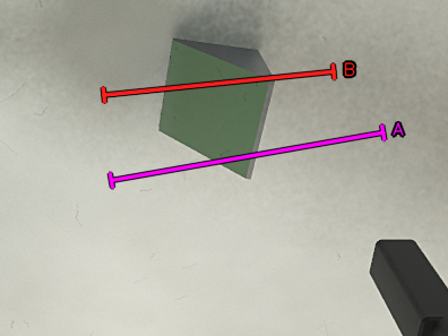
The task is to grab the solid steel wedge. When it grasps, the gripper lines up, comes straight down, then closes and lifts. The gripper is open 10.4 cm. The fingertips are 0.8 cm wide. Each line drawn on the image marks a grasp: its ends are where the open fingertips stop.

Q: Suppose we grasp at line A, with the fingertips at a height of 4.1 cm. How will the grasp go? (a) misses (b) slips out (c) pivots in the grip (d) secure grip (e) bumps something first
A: a
